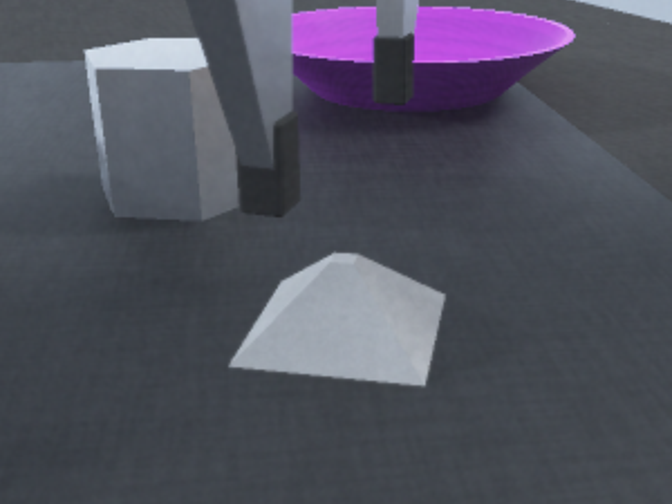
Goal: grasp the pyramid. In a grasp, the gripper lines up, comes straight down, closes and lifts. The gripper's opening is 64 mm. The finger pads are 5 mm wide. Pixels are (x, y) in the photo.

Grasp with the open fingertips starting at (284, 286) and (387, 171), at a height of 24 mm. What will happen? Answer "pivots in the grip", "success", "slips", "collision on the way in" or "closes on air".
closes on air
